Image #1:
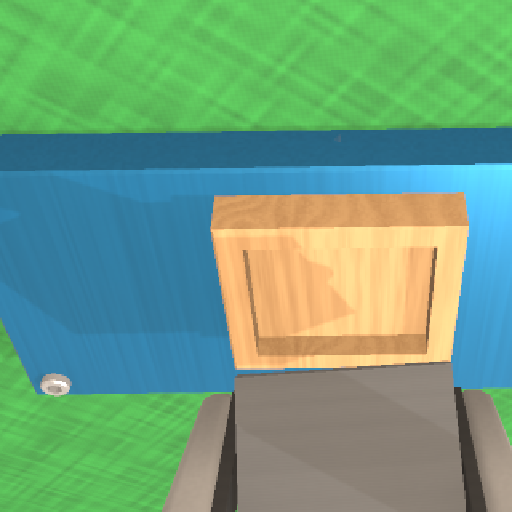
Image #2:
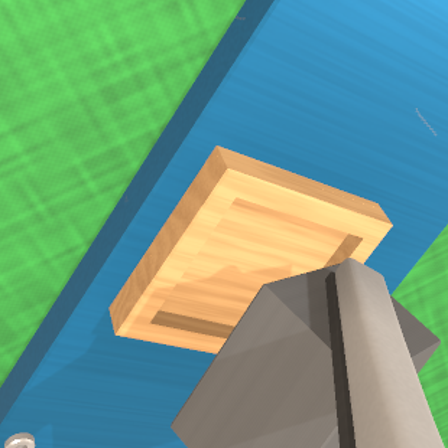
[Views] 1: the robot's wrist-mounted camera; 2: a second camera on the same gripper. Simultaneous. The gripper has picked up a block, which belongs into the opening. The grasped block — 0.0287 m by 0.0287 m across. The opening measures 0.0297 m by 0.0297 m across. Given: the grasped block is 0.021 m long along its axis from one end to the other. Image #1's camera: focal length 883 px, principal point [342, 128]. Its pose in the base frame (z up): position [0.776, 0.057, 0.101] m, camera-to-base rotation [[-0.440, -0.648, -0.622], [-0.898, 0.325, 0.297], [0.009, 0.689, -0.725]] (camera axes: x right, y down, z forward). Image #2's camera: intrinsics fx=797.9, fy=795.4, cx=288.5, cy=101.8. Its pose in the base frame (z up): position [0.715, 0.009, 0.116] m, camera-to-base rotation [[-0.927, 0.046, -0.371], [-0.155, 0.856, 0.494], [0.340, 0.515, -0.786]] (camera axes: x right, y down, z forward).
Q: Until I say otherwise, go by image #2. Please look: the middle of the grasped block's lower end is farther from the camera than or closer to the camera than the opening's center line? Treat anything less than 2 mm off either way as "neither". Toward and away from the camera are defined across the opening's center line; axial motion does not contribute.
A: Closer
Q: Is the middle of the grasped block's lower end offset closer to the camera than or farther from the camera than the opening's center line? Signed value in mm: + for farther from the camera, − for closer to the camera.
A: -3.7
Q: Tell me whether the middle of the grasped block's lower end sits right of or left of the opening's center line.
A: Left
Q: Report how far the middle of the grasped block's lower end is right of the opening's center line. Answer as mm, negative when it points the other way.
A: -3.0
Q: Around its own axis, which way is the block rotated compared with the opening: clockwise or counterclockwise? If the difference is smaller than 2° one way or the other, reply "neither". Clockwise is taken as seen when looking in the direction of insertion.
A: neither
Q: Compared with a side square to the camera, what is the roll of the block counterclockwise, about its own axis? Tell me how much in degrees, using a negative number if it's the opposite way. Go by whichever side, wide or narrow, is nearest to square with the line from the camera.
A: 31
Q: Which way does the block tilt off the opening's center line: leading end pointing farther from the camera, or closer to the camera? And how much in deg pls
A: Closer, 21°
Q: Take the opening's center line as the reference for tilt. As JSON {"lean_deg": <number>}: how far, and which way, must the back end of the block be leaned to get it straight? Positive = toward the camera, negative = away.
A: {"lean_deg": 21}
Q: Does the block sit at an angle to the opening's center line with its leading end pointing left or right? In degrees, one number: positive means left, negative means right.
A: 20
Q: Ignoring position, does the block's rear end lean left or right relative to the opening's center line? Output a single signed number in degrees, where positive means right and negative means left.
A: 20
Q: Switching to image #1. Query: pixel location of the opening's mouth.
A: [341, 305]
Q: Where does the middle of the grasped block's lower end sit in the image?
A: [342, 372]
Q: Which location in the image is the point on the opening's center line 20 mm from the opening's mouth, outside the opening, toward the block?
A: [342, 419]
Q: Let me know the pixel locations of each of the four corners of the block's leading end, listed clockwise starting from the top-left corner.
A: [234, 374], [451, 360], [429, 370], [253, 382]
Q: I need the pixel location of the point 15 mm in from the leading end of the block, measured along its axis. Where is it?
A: [349, 481]
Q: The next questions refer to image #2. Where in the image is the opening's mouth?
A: [259, 279]
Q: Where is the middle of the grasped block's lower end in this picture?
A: [265, 336]
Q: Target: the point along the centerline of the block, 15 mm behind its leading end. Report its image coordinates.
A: [331, 403]
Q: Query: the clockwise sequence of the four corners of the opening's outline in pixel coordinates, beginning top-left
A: [236, 197], [363, 238], [279, 349], [149, 323]
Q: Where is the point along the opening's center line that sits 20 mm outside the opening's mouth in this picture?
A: [297, 364]
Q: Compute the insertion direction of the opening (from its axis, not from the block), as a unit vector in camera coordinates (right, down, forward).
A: [-0.34, -0.52, 0.79]
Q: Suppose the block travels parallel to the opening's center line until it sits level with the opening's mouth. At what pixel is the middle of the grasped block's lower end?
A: [238, 274]
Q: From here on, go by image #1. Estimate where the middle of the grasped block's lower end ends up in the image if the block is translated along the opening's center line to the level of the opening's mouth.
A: [341, 288]
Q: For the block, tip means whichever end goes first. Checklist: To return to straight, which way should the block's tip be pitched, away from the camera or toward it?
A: The tip should be pitched 29° away from the camera.
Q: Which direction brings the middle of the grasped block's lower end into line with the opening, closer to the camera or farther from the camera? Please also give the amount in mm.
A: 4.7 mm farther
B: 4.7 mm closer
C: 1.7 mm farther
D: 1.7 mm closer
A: A
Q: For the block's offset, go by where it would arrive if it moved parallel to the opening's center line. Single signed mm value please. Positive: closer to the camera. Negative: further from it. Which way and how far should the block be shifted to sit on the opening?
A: -4.7
